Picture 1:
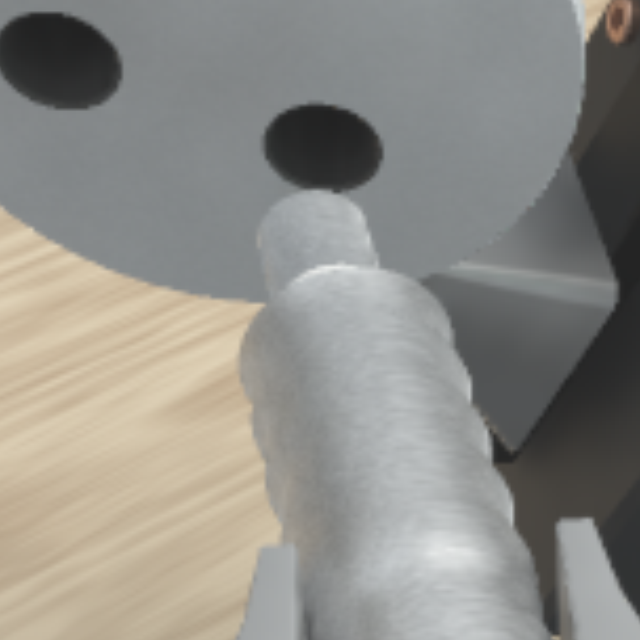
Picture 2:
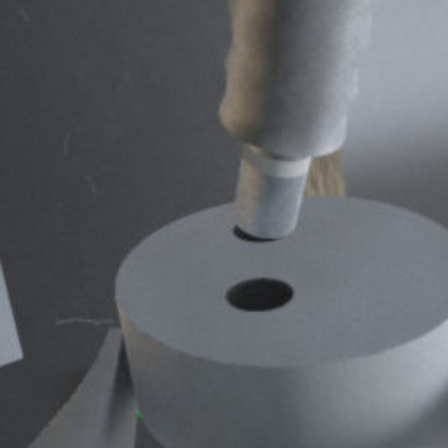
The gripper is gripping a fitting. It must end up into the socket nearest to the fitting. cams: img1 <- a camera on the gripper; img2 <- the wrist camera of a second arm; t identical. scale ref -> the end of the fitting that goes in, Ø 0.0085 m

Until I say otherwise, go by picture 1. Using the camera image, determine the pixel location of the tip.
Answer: (311, 234)
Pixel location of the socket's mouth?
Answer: (322, 149)
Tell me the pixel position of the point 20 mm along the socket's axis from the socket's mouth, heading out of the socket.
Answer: (304, 333)
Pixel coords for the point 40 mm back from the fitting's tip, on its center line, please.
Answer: (419, 603)
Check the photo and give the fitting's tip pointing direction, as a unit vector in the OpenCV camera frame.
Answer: [-0.28, -0.71, 0.65]
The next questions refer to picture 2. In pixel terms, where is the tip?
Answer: (264, 220)
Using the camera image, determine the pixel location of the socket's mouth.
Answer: (260, 294)
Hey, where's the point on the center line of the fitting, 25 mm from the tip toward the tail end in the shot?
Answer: (298, 41)
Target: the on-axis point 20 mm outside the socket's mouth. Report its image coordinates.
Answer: (248, 158)
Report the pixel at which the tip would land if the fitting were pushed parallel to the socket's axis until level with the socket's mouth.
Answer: (269, 291)
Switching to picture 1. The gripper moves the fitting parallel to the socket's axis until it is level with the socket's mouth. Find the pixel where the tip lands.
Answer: (321, 135)
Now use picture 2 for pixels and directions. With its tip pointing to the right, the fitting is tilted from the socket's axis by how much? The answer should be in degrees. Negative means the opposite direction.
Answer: -12
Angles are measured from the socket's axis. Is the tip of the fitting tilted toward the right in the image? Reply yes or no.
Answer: no
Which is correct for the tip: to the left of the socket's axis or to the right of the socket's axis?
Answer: Right
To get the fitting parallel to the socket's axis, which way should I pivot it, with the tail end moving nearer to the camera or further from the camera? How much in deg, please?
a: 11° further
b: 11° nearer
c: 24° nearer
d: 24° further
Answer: a
